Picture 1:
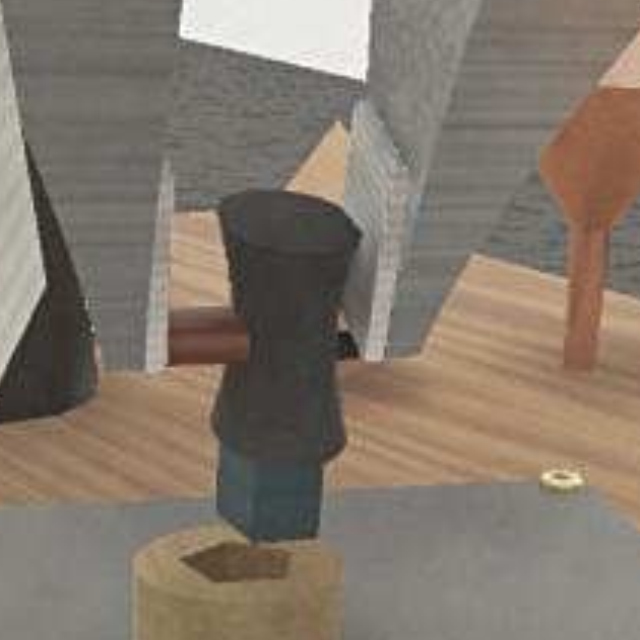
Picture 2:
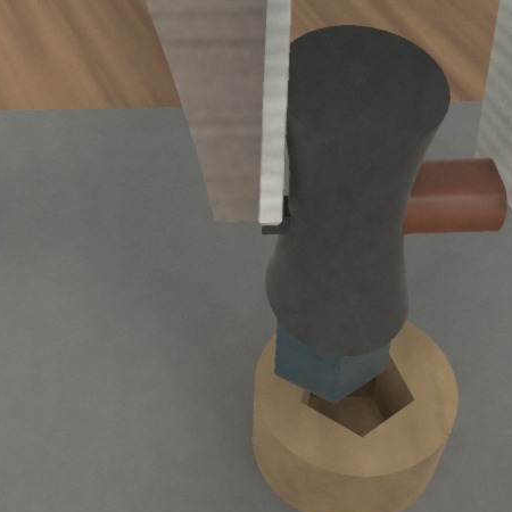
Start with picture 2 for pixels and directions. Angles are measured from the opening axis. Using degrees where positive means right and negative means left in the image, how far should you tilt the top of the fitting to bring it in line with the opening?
2°
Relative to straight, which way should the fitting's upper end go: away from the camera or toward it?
Its upper end should go toward the camera.
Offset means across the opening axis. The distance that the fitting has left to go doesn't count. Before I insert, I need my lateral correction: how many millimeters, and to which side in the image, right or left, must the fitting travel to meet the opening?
3.5 mm, right
